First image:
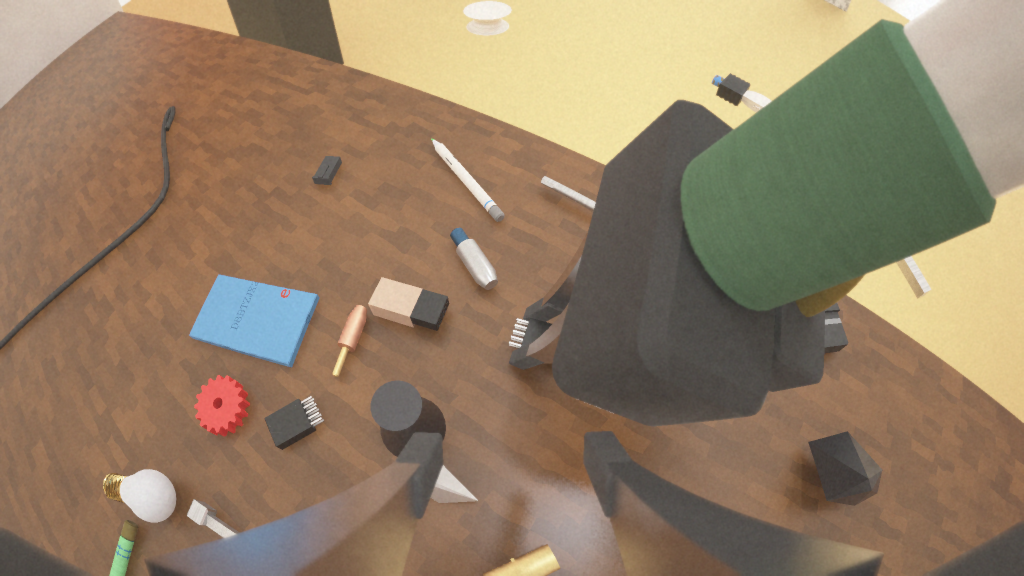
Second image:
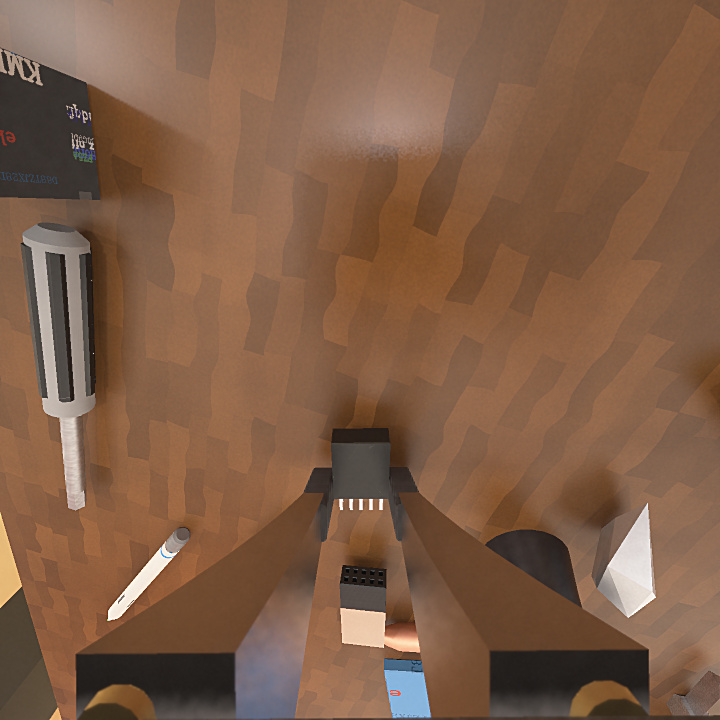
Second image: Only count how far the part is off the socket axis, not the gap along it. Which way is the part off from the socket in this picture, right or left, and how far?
Left, 0.8 mm
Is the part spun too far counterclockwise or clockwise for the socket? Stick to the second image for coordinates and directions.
Counterclockwise
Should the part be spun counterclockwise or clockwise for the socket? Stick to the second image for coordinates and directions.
Clockwise
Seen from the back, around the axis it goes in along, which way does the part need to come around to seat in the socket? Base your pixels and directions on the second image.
Clockwise
